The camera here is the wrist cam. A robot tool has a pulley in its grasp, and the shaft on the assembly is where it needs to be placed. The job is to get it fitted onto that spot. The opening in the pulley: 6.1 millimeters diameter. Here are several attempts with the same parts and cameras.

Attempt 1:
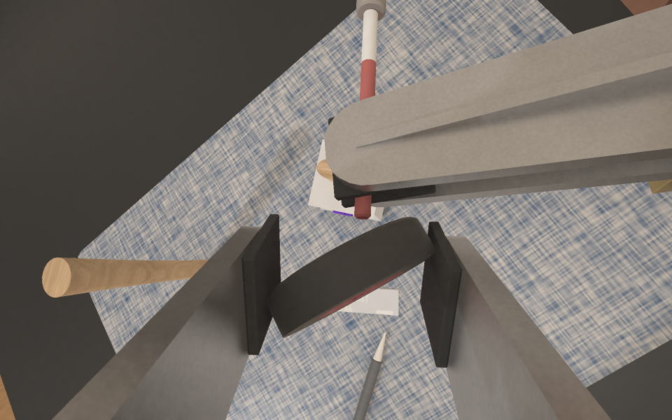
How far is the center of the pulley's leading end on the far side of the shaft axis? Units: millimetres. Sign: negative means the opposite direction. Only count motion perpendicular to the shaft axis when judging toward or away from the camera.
1.0

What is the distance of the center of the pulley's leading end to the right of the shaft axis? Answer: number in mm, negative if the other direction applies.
-4.6

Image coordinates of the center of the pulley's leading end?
(342, 259)

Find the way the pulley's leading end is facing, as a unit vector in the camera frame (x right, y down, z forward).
[-0.47, -0.84, 0.25]

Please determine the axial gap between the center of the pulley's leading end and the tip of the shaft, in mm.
10.9 mm

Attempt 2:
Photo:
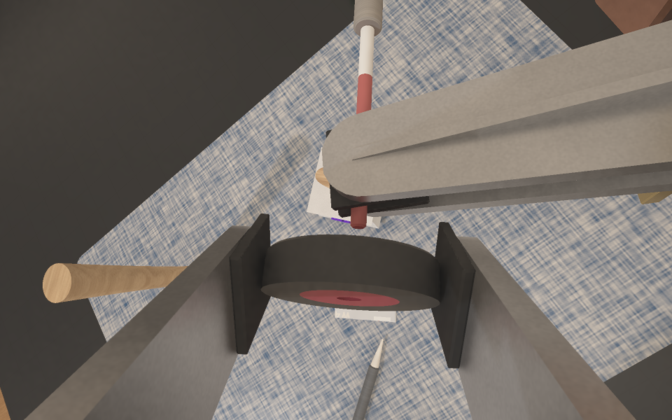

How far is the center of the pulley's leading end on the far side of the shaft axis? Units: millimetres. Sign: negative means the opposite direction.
-2.7

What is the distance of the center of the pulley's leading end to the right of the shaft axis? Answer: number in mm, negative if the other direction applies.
-1.3

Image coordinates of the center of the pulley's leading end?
(351, 259)

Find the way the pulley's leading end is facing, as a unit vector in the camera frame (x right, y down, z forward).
[0.08, -0.93, 0.35]

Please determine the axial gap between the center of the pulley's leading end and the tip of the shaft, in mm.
9.0 mm

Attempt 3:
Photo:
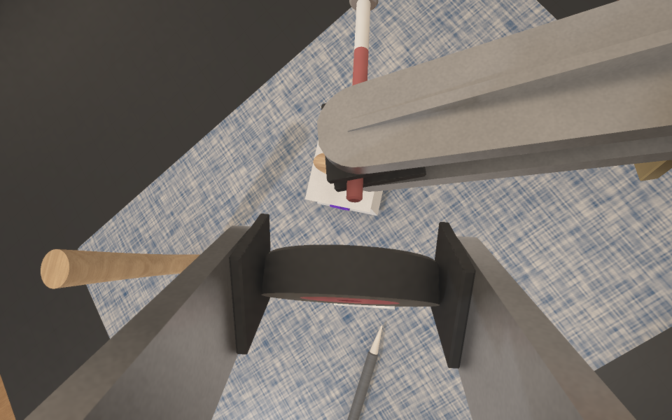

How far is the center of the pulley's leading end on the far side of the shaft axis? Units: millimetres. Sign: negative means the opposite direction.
0.0

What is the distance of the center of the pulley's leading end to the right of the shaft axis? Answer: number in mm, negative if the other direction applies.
0.0

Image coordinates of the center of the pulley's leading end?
(351, 260)

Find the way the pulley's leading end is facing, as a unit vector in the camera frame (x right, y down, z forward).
[0.06, -0.96, 0.27]

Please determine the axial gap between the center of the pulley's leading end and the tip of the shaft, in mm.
15.8 mm

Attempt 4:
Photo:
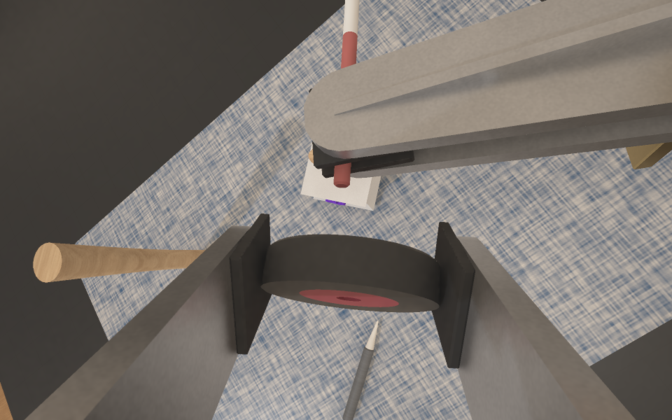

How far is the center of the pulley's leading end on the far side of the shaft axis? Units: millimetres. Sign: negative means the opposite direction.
2.3

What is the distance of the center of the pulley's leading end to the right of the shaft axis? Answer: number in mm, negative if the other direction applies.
3.8

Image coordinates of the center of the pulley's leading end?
(352, 259)

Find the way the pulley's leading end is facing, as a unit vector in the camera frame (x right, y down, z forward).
[0.11, -0.93, 0.35]

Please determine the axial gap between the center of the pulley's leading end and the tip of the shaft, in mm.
18.6 mm
